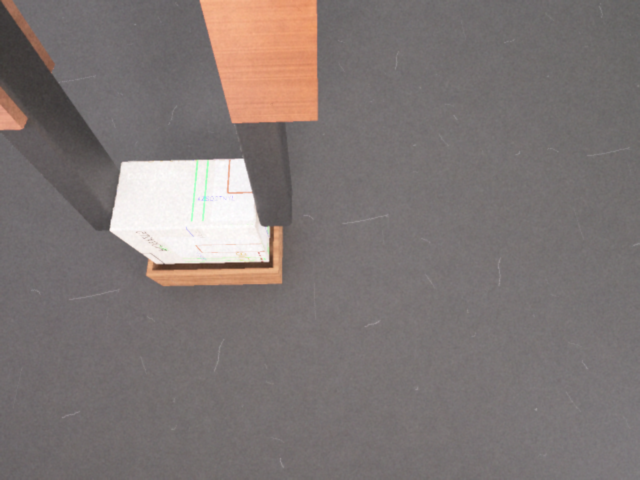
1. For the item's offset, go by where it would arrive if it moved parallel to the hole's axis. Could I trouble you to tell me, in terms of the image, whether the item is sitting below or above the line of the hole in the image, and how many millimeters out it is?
Above, 1 mm
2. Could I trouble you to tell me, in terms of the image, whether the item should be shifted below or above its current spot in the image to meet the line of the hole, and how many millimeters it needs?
Below, 1 mm
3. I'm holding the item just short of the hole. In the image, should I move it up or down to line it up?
down
